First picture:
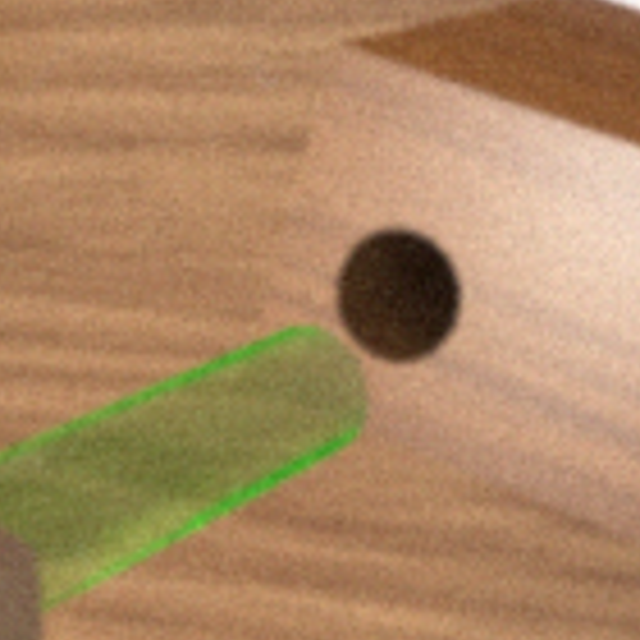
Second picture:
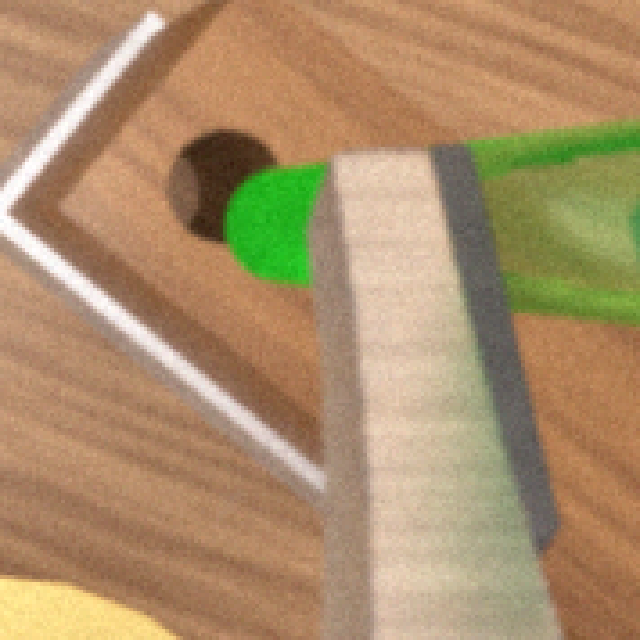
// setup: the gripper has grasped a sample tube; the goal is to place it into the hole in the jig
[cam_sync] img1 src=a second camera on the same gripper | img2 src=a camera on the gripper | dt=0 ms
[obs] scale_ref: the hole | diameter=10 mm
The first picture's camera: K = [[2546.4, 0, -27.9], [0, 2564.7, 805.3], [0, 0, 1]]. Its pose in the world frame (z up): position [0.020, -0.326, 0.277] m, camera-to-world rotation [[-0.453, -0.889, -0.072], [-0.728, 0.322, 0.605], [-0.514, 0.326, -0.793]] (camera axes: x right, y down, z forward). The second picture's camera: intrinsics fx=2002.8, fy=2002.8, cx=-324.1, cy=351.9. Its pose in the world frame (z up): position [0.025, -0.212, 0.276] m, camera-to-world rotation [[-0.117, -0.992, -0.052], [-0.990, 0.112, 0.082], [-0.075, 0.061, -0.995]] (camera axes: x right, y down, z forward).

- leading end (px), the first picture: (312,390)
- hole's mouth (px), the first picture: (397,296)
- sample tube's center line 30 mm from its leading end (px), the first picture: (104,491)
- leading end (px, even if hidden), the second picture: (282,225)
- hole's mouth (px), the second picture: (225,186)
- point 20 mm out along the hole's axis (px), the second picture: (276,181)
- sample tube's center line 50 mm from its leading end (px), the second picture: (496,223)
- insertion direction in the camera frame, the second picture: [0.08, -0.06, 1.00]
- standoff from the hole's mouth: 20 mm
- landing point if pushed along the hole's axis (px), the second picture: (231,226)
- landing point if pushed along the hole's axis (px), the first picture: (420,337)
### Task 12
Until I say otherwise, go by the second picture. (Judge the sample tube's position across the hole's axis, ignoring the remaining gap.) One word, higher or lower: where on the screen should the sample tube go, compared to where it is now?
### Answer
higher
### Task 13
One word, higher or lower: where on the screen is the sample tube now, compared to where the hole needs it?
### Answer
lower
